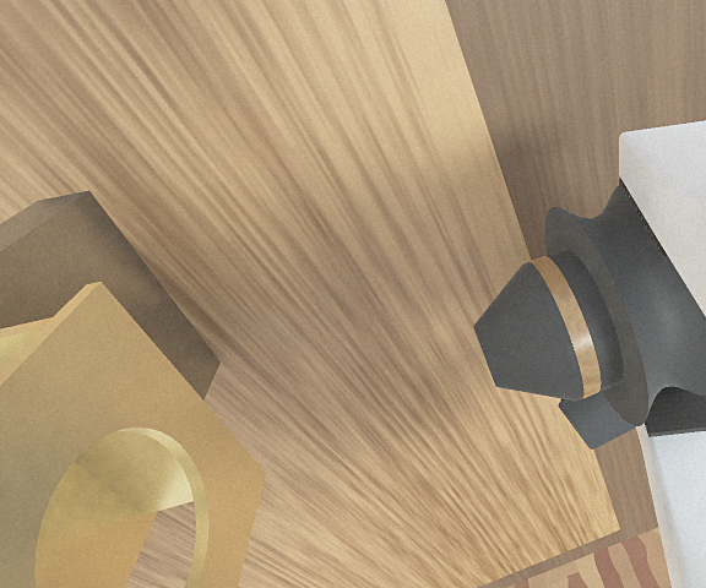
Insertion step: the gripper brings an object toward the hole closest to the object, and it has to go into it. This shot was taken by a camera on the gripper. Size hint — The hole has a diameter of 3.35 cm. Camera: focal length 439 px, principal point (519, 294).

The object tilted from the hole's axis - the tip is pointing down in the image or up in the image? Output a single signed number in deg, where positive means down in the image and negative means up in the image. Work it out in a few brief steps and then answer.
Tip at (484, 356)
30 mm back along its center line: (610, 307)
If it were straight, that would be at (614, 321)
The difference has a component of 14.5 px up in the image
At about 4.47 px/mm, that's 14.5 / 4.47 = 3.2 mm
Its tail end leans asin(3.2 / 30) = 6° that way, so its tip points down in the image
Final answer: +6

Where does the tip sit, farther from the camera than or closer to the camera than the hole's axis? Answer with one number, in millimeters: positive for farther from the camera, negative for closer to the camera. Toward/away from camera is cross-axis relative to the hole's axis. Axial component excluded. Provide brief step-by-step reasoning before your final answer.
Tip at (484, 356), hole at (141, 533)
Gap along the axis ≈ 59.4 mm
Pushed straight in, it lands at (195, 432)
Its miss has a component of 64.7 px farther from the camera
Scale that way ≈ 4.09 px/mm
Offset = 64.7 / 4.09 = 15.8 mm
Final answer: +15.8

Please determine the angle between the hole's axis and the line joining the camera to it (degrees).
54°

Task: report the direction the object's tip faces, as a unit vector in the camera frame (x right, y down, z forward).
[-0.93, 0.35, -0.12]

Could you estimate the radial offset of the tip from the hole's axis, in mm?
21.4 mm
